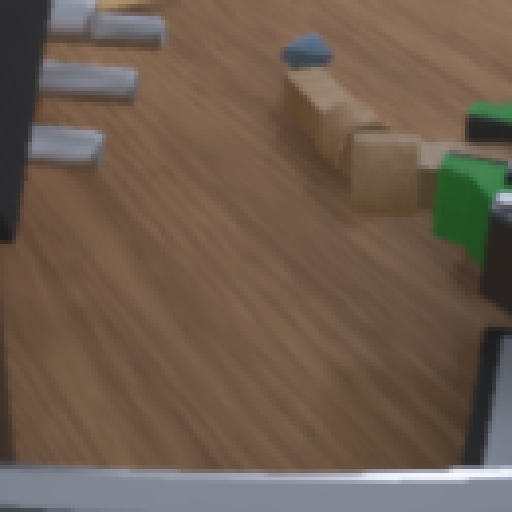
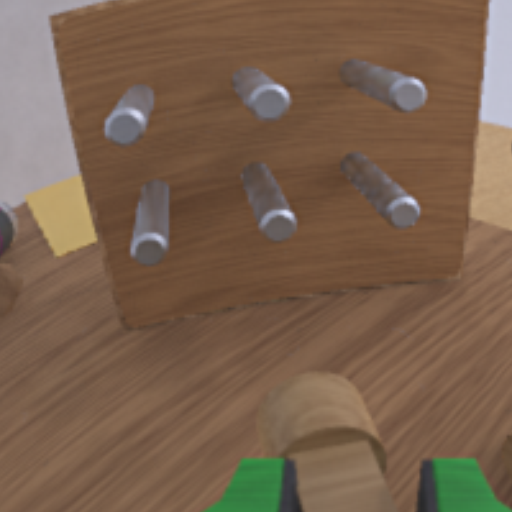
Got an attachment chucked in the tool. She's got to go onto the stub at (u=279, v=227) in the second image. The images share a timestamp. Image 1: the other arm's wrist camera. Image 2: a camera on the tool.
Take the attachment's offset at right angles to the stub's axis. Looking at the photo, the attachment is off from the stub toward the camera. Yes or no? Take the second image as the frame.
No
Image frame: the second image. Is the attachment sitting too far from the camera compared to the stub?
Yes
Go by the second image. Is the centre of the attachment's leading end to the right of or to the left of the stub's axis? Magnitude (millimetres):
7.9 mm left
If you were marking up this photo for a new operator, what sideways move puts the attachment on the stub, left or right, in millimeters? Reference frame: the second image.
Right, 7.9 mm
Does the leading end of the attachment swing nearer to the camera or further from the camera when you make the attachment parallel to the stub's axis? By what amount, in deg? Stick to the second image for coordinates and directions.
2° nearer
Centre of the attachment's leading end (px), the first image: (352, 172)
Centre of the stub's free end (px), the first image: (135, 88)
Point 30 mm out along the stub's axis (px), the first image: (254, 98)
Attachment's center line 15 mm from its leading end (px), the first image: (413, 175)
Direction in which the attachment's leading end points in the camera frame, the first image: [-1.00, -0.04, 0.08]
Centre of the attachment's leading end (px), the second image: (310, 416)
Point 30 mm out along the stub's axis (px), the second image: (301, 277)
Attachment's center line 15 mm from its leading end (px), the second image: (327, 468)
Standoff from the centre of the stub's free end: 55.5 mm
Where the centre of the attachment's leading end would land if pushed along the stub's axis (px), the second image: (267, 285)
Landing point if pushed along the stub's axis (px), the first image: (134, 152)
